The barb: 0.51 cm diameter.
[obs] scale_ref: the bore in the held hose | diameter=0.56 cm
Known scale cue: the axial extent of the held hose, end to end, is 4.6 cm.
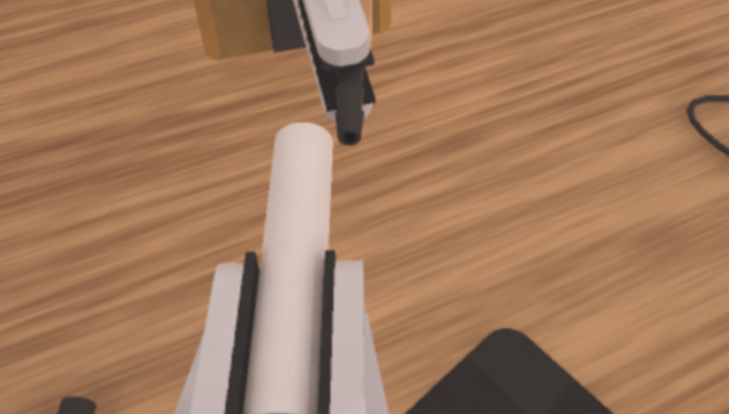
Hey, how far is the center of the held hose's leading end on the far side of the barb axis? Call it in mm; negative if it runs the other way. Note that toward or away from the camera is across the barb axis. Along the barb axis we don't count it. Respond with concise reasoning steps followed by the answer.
Leading end at (304, 141), barb at (349, 137)
Gap along the axis ≈ 4.4 mm
Pushed straight on, it lands at (305, 121)
Its miss has a component of 14.9 px towards the camera
Scale that way ≈ 4.09 px/mm
Offset = 14.9 / 4.09 = 3.6 mm
Answer: -3.6
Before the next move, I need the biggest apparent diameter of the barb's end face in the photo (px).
24 px
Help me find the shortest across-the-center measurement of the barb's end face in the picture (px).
16 px
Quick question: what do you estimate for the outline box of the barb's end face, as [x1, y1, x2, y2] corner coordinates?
[337, 129, 361, 145]
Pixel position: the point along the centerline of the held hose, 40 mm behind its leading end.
(284, 380)
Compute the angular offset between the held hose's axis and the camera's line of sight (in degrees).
48°
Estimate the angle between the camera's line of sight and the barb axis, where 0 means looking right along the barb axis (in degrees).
48°
